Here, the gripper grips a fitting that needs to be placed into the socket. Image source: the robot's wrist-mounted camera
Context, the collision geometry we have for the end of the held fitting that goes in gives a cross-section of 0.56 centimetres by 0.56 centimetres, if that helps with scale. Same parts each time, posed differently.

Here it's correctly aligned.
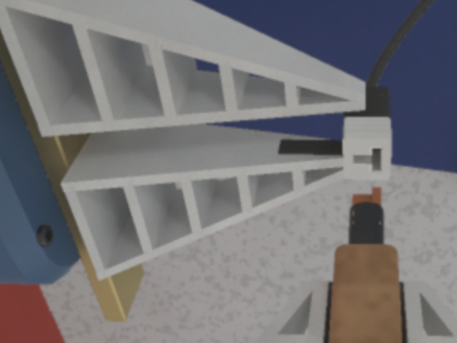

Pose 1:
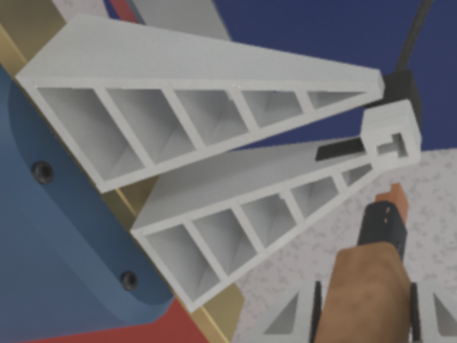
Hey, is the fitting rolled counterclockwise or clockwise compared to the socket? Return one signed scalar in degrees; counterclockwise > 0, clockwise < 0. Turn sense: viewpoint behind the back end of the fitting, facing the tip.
2
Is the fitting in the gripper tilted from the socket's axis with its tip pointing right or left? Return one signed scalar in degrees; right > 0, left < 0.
3
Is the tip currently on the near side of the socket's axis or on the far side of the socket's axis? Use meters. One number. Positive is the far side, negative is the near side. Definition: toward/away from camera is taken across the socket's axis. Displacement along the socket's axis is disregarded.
0.0032
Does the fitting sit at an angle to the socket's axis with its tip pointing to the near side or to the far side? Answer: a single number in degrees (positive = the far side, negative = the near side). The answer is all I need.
-2
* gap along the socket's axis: 0.0113 m

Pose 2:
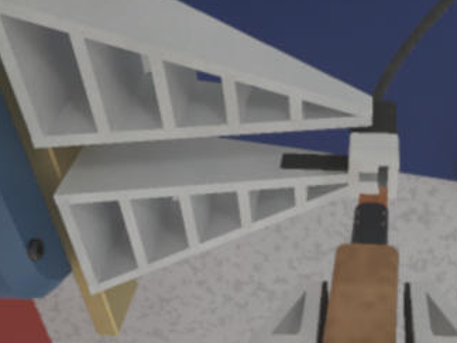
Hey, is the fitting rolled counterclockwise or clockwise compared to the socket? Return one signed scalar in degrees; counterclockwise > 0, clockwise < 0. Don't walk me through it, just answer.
1
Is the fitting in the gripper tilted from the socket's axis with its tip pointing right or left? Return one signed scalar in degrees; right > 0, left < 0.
3
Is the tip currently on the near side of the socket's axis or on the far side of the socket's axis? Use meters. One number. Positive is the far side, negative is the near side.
0.0000
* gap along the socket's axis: 0.0064 m

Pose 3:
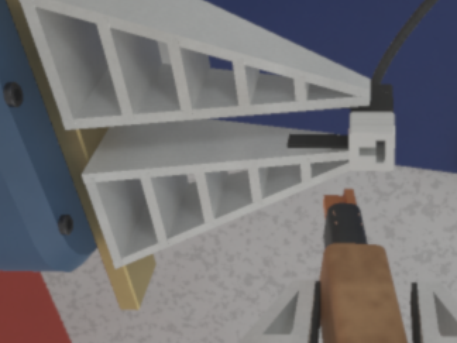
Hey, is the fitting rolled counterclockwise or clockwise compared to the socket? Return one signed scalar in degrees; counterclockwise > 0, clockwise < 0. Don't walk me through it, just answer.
-9
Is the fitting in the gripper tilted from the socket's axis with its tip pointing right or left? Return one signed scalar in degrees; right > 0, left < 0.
-8
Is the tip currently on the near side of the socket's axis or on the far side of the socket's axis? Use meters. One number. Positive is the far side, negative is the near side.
-0.0028
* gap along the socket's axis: 0.0209 m

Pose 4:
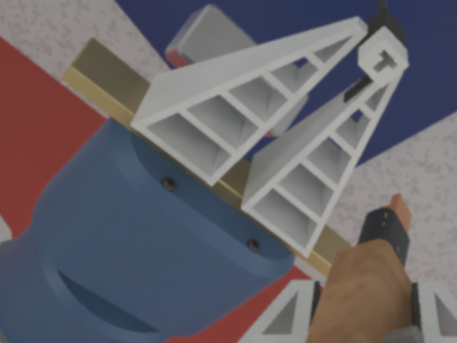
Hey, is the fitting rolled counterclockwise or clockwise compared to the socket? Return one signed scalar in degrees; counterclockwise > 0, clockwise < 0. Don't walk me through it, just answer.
-15
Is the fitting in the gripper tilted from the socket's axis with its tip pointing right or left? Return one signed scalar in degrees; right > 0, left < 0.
9
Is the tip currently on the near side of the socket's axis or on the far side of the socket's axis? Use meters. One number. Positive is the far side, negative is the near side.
-0.0017
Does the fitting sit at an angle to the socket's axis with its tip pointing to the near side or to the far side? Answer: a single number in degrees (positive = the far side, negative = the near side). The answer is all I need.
5
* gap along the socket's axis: 0.0638 m

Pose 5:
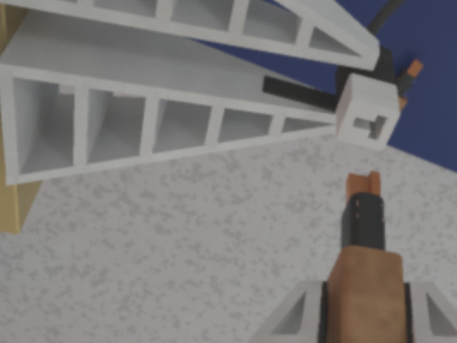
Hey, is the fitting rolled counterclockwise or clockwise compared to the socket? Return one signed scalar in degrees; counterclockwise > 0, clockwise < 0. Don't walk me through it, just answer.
3
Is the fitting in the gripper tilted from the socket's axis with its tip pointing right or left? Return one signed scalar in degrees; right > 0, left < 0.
2
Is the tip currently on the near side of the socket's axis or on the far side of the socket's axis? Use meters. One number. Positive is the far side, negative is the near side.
0.0041
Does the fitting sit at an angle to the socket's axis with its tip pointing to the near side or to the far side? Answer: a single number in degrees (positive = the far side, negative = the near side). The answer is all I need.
-6
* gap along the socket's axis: 0.0104 m

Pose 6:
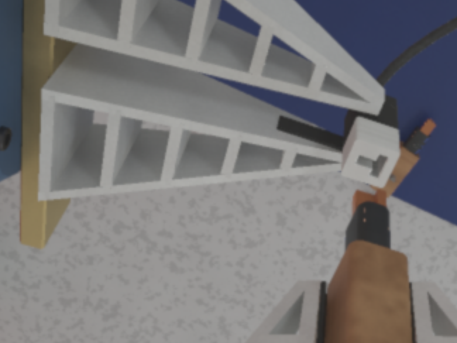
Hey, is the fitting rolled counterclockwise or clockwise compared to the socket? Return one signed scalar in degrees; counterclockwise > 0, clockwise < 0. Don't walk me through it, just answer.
0
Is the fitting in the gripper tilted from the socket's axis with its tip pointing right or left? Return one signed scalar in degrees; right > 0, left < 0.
0
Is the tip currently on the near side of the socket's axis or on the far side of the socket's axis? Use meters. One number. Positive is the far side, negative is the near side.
-0.0023
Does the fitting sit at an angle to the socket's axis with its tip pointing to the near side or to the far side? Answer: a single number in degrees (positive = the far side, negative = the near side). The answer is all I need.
0
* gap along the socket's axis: 0.0141 m

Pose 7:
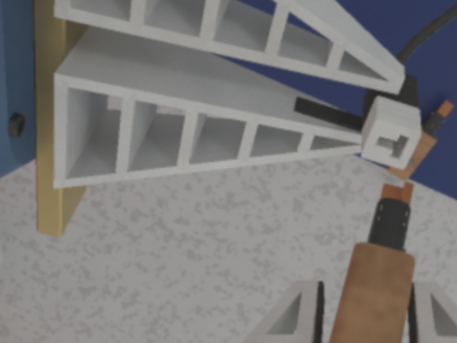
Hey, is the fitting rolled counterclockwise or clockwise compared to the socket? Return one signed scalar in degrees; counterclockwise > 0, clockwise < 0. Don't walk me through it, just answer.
9
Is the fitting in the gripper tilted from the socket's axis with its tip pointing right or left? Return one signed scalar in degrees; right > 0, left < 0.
9
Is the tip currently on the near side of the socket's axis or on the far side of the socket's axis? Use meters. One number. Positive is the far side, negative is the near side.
0.0005
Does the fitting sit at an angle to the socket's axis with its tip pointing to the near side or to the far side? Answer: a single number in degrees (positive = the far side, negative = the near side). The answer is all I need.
-3
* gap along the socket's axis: 0.0141 m
